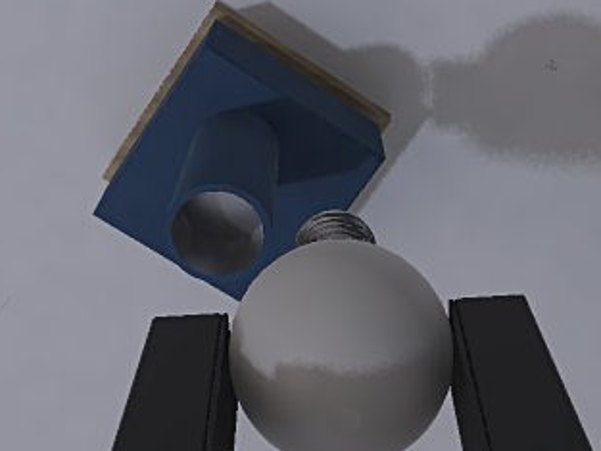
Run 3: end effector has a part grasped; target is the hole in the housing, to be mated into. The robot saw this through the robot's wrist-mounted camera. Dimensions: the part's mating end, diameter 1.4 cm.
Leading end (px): (334, 245)
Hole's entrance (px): (217, 234)
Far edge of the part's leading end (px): (331, 281)
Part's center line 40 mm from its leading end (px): (342, 386)
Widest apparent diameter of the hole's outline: 92 px
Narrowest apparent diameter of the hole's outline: 83 px
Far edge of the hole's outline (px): (215, 275)
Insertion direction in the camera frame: [0.00, -0.32, 0.95]
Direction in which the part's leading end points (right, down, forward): [0.00, -0.35, 0.94]
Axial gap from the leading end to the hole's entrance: 1 mm
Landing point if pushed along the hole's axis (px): (334, 242)
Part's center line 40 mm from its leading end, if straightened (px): (341, 377)

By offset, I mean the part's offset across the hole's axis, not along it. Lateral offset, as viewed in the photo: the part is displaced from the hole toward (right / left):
Right

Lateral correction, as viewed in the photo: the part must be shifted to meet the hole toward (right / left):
Left

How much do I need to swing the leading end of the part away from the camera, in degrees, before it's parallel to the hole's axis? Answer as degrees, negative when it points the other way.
2

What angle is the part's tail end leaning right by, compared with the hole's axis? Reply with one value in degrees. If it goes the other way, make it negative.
0

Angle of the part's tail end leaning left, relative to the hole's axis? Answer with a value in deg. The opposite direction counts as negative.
0
